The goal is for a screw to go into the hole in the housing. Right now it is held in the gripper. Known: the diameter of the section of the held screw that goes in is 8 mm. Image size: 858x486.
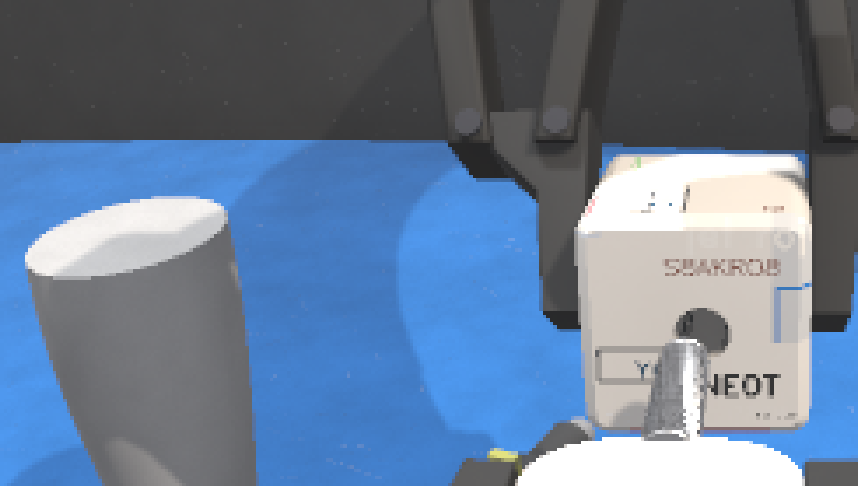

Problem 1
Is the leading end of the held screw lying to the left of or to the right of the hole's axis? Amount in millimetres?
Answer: left, 2.0 mm
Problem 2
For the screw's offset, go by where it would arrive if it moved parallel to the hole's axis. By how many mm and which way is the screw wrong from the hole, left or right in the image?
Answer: 2.0 mm left
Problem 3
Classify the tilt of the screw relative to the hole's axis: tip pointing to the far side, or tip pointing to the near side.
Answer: far side
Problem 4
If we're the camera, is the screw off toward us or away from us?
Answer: away from us
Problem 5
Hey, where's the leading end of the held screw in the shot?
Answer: x=684, y=360
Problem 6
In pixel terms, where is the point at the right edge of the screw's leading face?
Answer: x=709, y=364
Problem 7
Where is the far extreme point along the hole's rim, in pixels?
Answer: x=698, y=359
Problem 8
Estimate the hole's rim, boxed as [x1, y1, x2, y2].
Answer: [673, 308, 730, 359]
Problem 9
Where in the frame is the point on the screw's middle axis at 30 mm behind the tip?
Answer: x=669, y=447
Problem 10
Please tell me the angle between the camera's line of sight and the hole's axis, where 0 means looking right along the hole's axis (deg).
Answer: 23.5 deg
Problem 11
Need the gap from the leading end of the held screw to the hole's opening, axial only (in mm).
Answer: 5.1 mm
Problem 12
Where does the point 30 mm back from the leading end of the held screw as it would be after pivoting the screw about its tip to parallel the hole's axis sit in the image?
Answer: x=670, y=457
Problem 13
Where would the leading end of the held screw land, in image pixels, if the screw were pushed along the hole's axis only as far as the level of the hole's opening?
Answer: x=687, y=347
